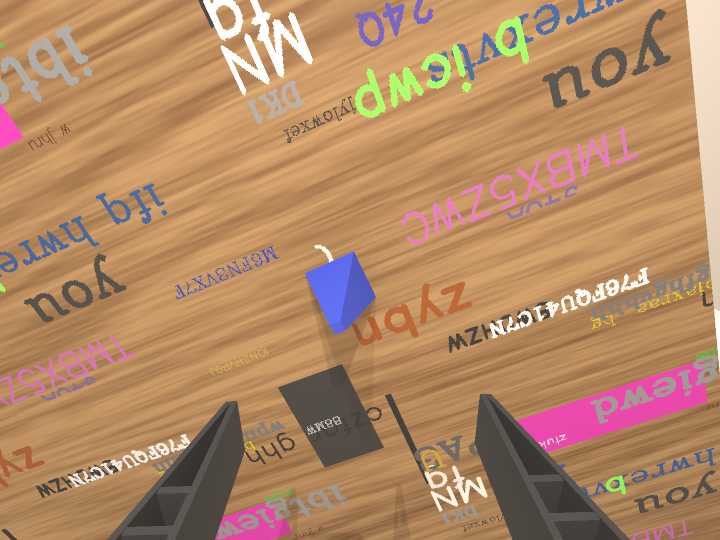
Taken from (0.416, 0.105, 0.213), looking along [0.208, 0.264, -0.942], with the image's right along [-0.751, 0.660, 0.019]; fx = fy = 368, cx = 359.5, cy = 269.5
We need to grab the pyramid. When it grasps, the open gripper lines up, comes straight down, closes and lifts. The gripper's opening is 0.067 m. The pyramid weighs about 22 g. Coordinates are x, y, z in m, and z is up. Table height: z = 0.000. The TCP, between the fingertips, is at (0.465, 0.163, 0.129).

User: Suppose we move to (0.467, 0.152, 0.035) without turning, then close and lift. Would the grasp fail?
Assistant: Yes.

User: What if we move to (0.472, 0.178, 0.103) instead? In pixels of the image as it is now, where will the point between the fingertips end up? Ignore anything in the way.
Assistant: (370, 407)

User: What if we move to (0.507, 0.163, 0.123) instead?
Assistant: (261, 480)

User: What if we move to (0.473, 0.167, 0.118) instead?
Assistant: (347, 419)

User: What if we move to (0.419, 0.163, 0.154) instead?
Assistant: (540, 388)

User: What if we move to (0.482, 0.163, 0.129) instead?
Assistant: (315, 454)

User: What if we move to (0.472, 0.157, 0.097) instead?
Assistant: (333, 361)

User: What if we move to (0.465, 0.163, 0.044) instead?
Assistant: (356, 299)

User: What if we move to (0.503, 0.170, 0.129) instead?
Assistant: (281, 504)
